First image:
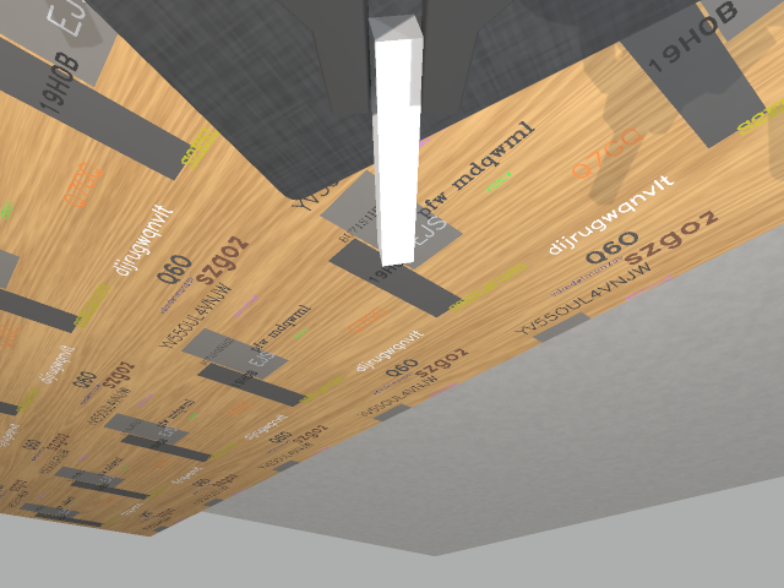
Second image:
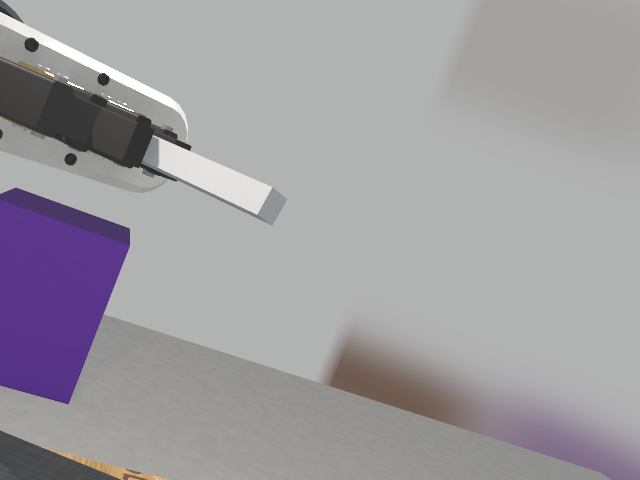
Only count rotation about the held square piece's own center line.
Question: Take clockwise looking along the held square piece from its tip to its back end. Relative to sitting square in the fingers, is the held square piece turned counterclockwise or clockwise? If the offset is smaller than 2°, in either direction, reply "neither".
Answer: Clockwise

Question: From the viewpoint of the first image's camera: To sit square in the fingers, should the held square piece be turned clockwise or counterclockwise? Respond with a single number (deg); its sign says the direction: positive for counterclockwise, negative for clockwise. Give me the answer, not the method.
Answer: -10.0

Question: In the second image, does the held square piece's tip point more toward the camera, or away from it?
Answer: Toward

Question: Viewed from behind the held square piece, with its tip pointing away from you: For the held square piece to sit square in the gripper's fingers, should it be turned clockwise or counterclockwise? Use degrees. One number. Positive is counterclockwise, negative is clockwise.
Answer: -10.0

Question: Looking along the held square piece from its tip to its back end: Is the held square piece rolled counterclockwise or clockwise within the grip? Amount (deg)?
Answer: 10.0° clockwise
